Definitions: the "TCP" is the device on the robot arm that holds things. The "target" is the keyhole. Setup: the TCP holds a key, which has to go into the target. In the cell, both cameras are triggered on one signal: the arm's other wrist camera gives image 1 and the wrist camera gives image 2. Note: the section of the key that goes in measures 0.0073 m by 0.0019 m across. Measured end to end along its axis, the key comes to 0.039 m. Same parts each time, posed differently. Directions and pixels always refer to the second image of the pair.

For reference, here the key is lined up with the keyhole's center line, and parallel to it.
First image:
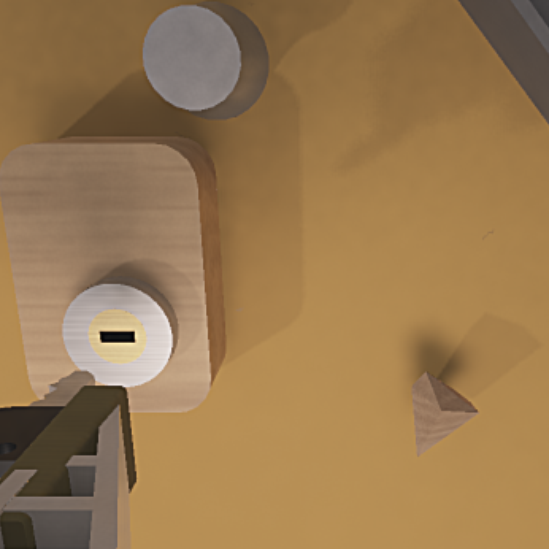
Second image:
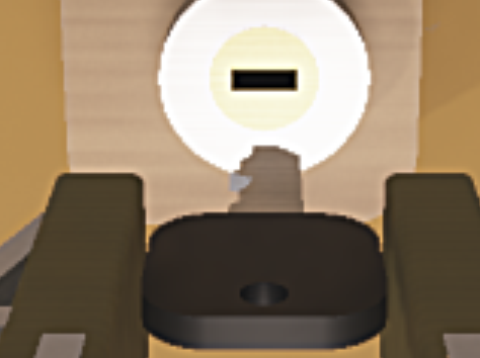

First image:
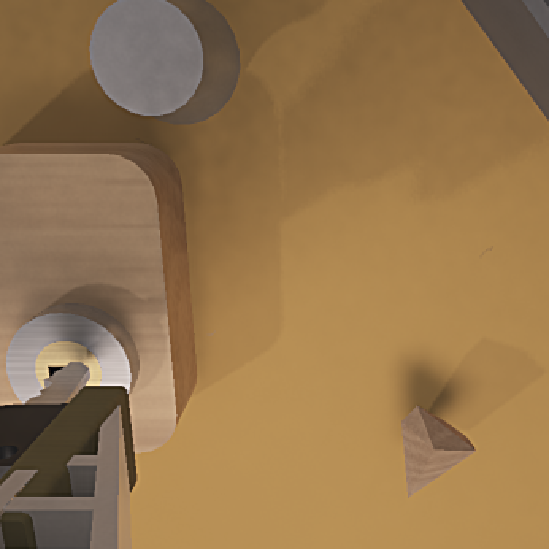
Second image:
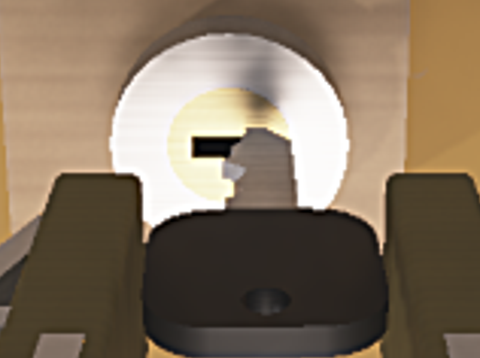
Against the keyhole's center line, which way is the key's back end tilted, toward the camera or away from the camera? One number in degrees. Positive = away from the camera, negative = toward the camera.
3

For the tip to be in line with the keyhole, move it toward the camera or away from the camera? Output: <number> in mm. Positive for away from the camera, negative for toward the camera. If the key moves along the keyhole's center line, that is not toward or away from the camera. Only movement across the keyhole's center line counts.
2.4

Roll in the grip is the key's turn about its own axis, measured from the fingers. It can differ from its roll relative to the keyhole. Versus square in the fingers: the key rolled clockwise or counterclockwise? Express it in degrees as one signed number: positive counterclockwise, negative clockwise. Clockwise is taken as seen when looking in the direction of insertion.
0
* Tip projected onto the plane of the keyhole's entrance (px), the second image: (255, 126)
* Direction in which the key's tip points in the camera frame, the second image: [-0.03, -0.39, 0.92]

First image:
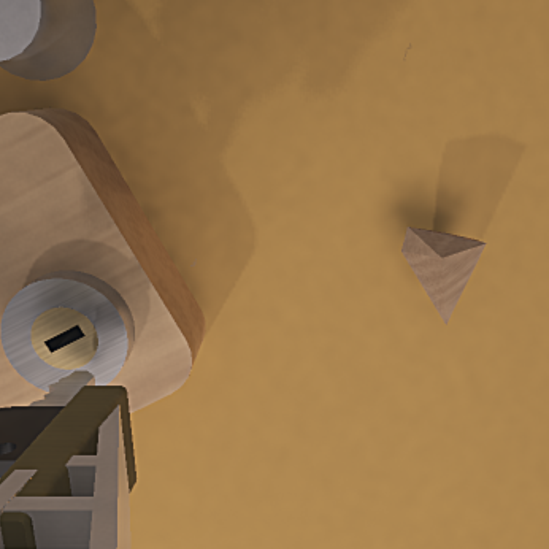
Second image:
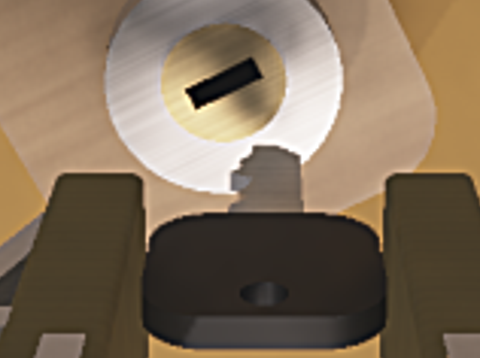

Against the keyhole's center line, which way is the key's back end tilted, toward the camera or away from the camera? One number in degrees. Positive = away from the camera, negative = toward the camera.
-1

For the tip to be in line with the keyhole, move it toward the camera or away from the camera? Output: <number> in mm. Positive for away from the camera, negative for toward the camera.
-6.4

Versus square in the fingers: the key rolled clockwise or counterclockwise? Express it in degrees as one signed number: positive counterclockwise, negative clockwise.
0
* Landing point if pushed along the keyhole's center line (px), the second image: (261, 136)
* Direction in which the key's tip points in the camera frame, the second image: [0.00, -0.33, 0.94]
